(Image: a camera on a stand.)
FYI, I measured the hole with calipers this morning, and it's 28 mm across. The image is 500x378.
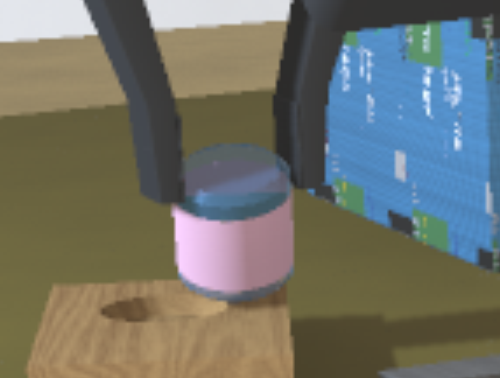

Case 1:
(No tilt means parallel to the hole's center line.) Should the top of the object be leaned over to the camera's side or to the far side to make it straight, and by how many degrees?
To the far side, 21.7 degrees.
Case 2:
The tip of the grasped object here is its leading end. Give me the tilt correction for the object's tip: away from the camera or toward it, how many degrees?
Toward the camera, 21.7°
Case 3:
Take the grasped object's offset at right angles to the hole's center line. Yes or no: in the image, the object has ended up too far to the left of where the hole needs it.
No
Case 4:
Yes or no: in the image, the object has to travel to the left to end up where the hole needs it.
Yes
